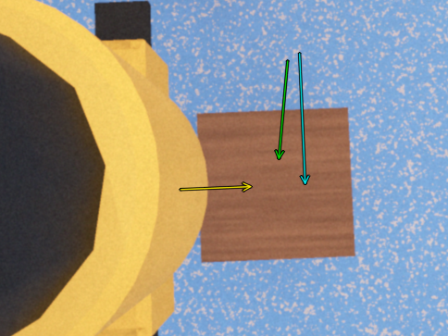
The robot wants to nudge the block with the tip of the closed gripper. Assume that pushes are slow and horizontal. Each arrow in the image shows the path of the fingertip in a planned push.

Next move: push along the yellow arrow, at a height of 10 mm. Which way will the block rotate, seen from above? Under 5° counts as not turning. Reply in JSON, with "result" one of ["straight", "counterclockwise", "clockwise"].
{"result": "straight"}
